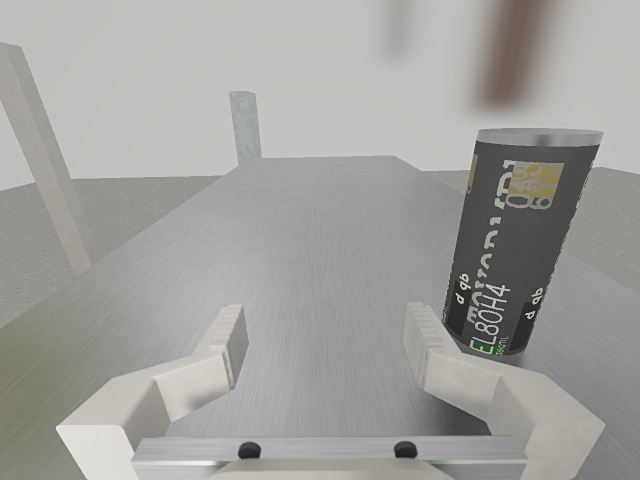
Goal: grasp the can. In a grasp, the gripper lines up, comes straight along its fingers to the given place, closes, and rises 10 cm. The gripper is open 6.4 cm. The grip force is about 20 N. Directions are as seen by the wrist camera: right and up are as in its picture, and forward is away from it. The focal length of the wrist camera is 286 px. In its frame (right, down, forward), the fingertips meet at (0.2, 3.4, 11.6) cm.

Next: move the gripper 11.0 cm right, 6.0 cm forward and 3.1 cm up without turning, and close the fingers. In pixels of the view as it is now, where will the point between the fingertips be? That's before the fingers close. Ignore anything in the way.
(501, 244)

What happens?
It's held firmly, and lifts cleanly.
